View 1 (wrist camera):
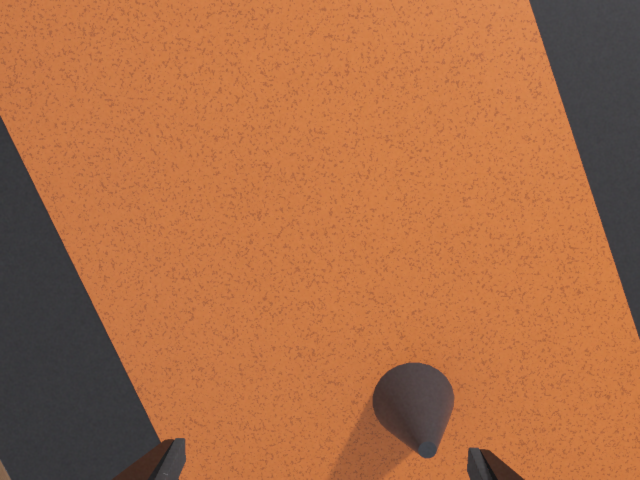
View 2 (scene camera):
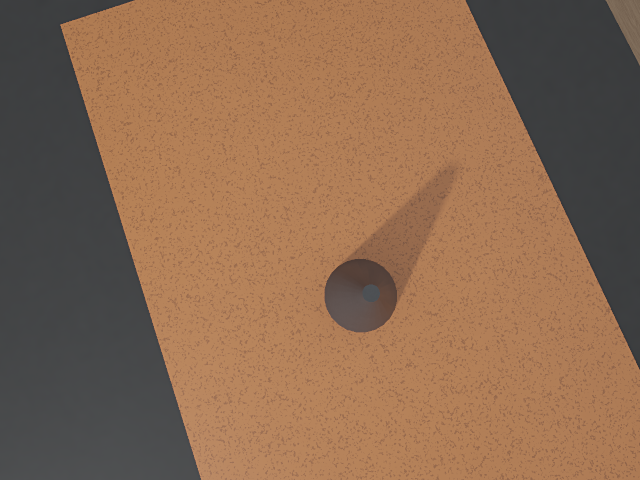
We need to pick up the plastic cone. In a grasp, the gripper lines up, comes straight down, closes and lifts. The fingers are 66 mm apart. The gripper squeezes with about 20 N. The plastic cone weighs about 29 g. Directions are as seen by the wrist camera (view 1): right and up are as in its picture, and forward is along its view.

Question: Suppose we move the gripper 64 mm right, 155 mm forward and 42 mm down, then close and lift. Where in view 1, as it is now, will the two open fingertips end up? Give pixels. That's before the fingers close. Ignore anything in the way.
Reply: (386, 424) and (520, 428)

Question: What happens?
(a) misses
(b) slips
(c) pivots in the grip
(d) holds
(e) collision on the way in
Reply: d
